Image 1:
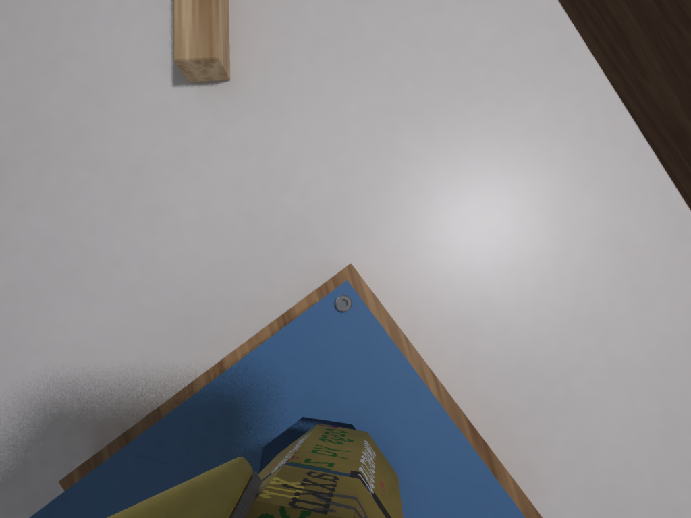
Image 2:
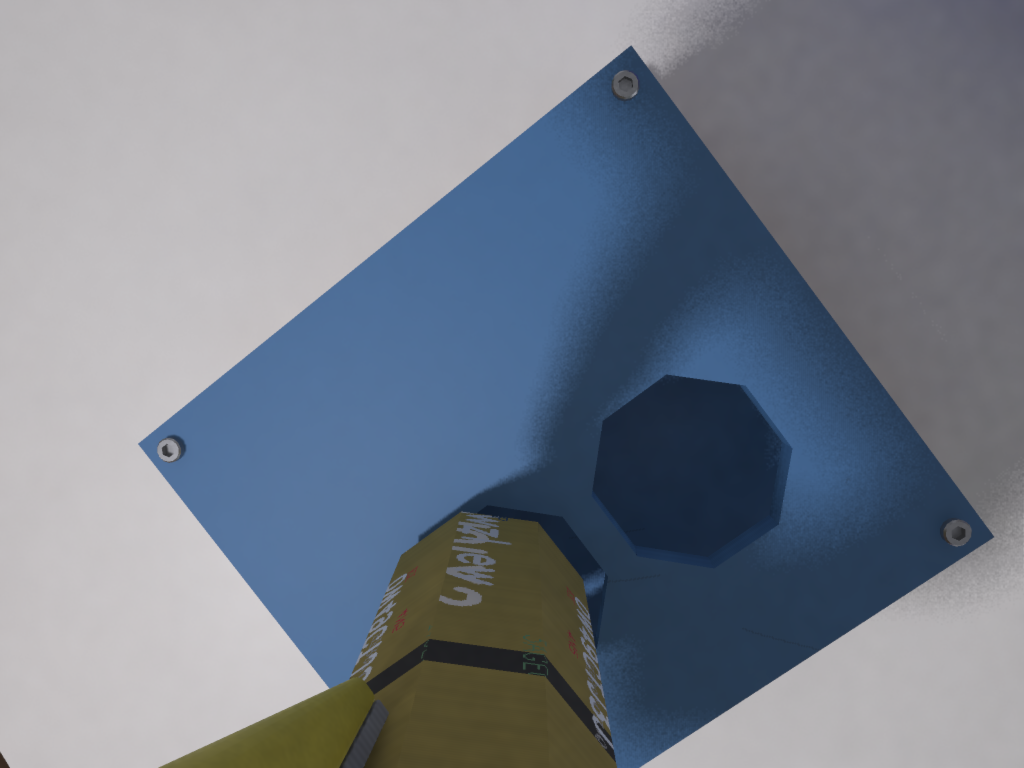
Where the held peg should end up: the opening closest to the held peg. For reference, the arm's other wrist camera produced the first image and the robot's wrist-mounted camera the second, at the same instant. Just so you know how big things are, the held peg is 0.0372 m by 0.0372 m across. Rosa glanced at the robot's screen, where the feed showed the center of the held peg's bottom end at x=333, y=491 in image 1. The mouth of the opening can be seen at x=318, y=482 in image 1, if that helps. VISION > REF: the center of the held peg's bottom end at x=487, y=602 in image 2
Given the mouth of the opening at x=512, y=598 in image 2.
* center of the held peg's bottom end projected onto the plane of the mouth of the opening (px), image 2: x=489, y=593
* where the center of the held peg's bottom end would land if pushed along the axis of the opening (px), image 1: x=334, y=485
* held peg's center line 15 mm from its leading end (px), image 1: x=327, y=507
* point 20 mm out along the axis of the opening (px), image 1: x=313, y=510
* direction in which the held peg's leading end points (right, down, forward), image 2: [0.01, -0.18, 0.98]
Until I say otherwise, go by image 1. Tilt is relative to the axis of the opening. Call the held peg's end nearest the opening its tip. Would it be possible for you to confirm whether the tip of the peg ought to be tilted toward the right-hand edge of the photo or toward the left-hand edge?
It ought to be tilted toward the left-hand edge.
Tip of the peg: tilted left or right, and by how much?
Right by 4°
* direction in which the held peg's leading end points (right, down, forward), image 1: [0.07, 0.18, 0.98]
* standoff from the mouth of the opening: 4 mm
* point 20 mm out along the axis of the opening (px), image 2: x=503, y=642
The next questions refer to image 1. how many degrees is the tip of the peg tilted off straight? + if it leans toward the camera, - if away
-4°
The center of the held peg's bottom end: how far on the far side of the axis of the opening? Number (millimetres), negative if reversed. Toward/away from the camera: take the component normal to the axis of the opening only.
0
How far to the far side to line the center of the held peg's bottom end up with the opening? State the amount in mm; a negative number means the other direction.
0
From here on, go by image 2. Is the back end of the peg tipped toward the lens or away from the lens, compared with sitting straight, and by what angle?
Away from the lens, 4°
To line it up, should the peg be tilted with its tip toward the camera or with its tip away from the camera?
Tilt it 4° with its tip away from the camera.
